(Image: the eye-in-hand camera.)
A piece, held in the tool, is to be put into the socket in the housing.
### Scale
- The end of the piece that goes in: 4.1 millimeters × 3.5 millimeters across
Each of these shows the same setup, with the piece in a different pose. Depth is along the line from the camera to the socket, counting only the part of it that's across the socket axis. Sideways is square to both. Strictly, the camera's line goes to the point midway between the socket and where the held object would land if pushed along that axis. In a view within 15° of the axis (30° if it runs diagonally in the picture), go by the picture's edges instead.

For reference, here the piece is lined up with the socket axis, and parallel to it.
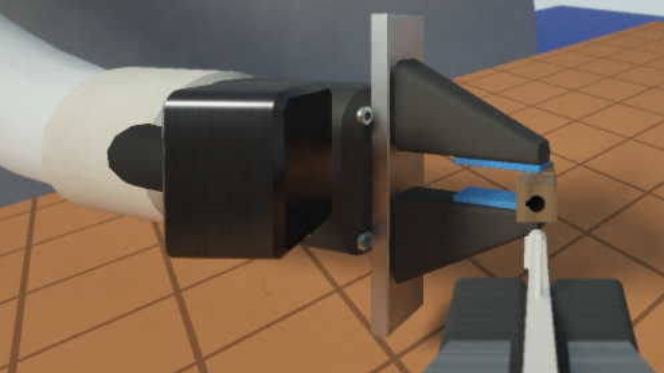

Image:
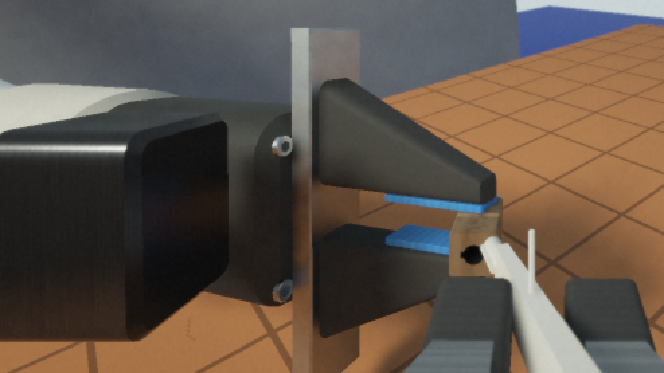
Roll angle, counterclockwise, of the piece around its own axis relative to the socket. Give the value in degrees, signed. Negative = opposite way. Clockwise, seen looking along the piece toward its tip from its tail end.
0

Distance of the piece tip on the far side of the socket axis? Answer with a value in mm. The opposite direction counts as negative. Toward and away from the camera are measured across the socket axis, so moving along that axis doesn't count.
-3.7

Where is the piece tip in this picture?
(492, 245)

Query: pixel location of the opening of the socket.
(473, 255)

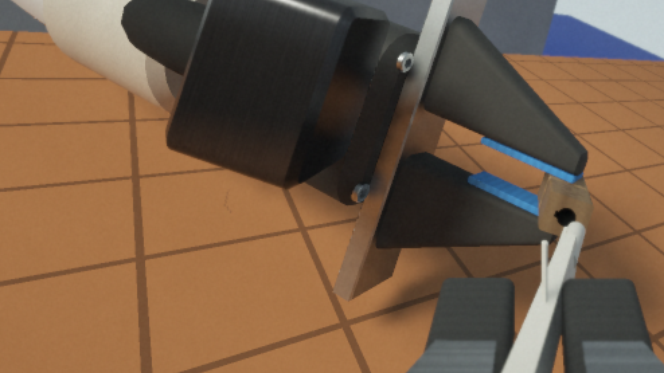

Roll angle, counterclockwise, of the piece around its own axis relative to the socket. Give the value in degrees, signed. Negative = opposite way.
19

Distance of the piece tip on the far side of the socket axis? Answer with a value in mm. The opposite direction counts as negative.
-0.2

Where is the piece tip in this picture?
(576, 230)

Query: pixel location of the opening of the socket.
(566, 217)

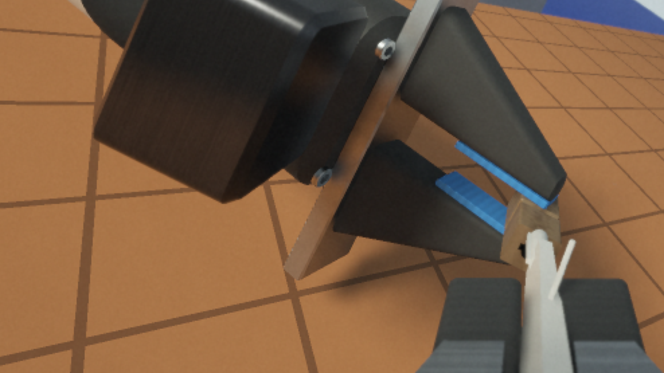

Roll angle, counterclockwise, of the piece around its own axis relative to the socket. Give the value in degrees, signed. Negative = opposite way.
8

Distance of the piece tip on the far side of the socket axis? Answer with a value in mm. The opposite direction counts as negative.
-3.1

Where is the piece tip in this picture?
(538, 238)

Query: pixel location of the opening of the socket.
(530, 251)

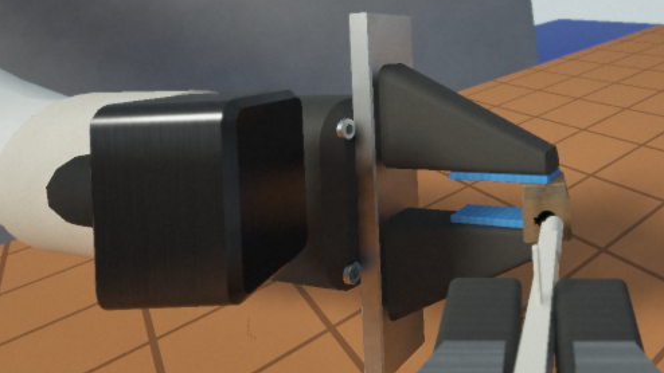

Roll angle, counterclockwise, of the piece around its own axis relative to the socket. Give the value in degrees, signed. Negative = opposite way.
0

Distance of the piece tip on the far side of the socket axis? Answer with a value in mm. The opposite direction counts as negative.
-0.1

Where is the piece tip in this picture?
(554, 224)

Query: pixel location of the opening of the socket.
(546, 220)

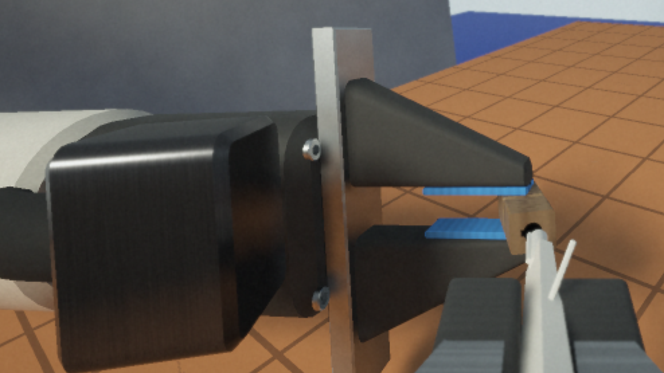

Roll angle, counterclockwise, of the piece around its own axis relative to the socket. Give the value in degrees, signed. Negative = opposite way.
-24

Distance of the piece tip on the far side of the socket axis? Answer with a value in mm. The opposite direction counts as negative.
-1.1

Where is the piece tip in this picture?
(538, 238)

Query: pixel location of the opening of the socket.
(532, 232)

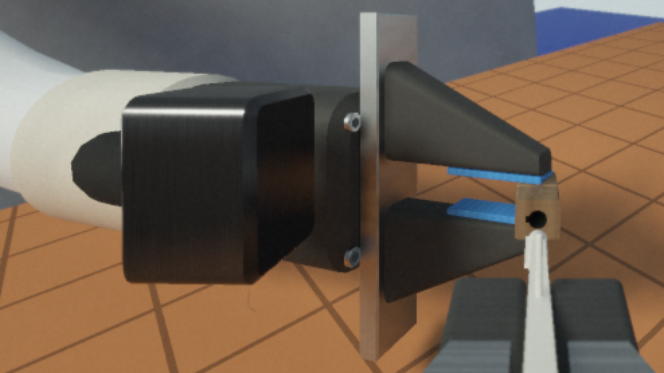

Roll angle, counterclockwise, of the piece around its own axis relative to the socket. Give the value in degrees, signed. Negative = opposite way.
0

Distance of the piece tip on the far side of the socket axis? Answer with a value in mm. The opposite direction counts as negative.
0.1

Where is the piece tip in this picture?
(537, 238)

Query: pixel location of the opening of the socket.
(537, 219)

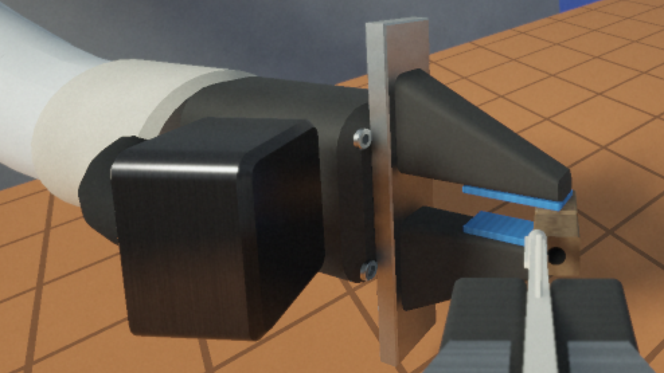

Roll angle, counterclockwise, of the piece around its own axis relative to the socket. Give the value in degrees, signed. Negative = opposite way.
0

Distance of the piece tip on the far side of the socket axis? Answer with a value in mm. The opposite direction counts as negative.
-5.7

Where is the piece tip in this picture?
(537, 238)

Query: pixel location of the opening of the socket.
(556, 256)
